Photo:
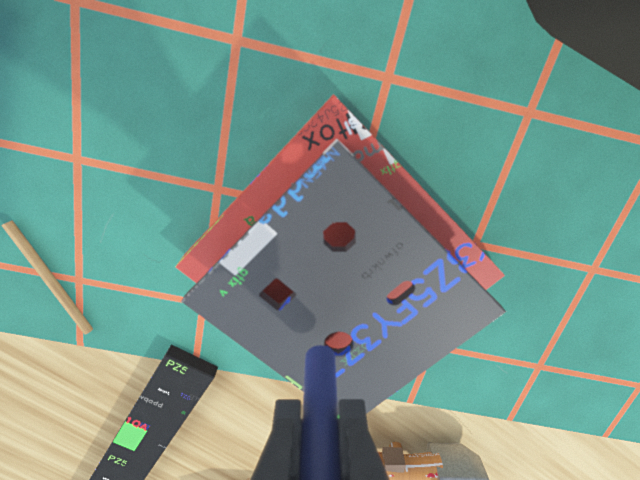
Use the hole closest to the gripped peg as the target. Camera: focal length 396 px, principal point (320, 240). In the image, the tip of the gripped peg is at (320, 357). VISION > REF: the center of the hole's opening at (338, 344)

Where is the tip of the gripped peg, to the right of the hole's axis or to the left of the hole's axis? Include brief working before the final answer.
Tip at (320, 357), hole at (338, 344)
Gap along the axis ≈ 9.3 mm
Pushed straight in, it lands at (320, 339)
Its miss has a component of 18.2 px to the left
Scale that way ≈ 2.87 px/mm
Offset = 18.2 / 2.87 = 6.3 mm
Final answer: left
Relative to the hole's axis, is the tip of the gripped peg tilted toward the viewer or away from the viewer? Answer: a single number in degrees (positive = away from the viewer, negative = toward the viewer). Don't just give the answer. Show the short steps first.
If it were straight, the gripped peg would be seen about 40° from end-on
It's seen about 40° from end-on
Its rear end leans 40 - 40 = 0°
Final answer: 0
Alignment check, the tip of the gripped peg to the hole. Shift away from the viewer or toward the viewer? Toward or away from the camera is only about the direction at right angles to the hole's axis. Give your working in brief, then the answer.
Tip at (320, 357), hole at (338, 344)
Gap along the axis ≈ 9.3 mm
Pushed straight in, it lands at (320, 339)
Its miss has a component of 5.6 px toward the viewer
Scale that way ≈ 2.35 px/mm
Offset = 5.6 / 2.35 = 2.4 mm
Final answer: away
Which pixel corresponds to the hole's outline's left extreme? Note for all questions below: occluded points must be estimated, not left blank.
(323, 344)
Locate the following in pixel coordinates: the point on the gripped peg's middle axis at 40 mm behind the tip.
(319, 473)
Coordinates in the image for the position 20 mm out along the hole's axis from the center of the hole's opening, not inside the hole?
(341, 386)
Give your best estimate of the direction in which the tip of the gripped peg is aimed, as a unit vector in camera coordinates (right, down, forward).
[0.00, -0.41, 0.91]
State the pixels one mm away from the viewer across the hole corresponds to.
2.3
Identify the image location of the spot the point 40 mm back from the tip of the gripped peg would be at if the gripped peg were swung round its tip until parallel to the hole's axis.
(320, 471)
